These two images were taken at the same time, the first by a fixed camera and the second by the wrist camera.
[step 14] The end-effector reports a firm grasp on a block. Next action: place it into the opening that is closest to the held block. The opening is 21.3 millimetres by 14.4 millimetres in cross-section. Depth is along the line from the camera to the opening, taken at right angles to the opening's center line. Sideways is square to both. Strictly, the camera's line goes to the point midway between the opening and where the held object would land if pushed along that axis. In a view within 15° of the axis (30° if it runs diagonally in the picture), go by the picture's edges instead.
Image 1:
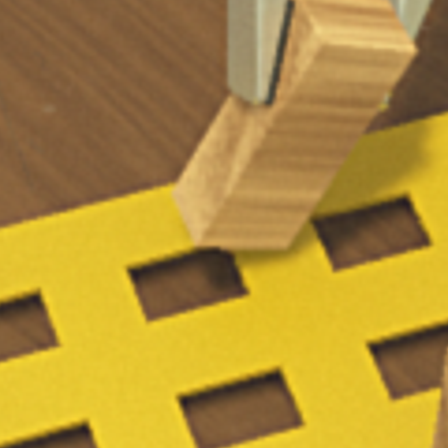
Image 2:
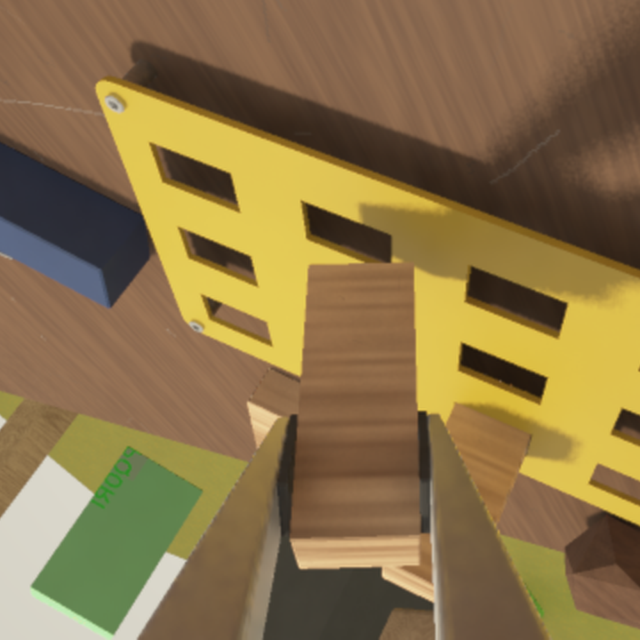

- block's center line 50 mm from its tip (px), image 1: (345, 35)
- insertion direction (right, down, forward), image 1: [-0.03, 0.56, 0.83]
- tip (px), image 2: (363, 282)
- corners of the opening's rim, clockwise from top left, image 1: (124, 265), (227, 238), (251, 295), (146, 323)
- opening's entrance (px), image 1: (187, 280)

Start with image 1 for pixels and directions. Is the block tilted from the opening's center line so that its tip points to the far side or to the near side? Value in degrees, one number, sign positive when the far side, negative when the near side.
-11

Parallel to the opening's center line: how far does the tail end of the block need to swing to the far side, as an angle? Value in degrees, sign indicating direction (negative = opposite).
-11
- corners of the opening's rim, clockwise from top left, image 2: (300, 199), (391, 234), (392, 273), (306, 239)
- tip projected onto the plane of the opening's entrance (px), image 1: (227, 254)

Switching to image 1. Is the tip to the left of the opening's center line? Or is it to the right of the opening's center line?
right

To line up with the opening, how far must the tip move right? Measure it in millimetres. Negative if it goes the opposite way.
-8
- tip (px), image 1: (228, 222)
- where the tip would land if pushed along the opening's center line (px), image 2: (386, 243)
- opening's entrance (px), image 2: (347, 237)
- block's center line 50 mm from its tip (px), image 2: (358, 528)

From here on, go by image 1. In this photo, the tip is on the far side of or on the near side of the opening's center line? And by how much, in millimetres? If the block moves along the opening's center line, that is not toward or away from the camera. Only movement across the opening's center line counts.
far side, 6 mm

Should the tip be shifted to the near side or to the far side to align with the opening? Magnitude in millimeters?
near side, 6 mm
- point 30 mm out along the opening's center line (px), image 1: (188, 186)

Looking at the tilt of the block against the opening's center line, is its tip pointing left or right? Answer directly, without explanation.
left

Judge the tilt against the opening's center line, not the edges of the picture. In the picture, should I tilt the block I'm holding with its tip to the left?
No
